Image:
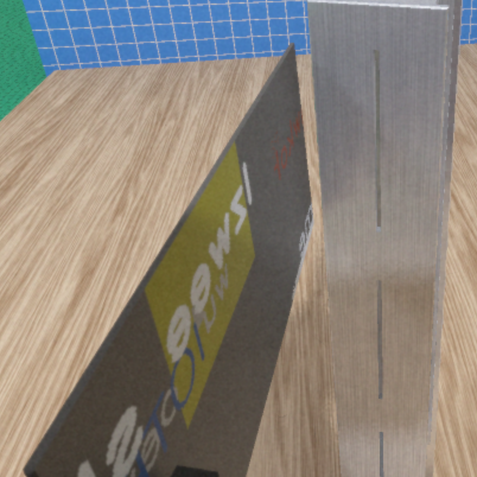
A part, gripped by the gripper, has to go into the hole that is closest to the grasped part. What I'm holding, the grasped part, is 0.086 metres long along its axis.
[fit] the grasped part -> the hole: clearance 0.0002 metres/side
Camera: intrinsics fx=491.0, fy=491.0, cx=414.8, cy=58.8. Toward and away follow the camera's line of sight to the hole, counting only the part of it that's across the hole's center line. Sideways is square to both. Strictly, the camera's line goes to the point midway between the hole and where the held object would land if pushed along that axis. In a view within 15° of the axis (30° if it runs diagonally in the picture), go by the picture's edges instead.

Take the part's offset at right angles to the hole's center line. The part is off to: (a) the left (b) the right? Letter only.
a
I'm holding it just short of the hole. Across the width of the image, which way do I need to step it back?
To the right.
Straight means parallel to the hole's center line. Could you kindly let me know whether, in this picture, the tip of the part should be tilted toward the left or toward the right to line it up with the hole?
The tip should be tilted toward the right.
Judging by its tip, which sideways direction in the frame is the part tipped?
Left
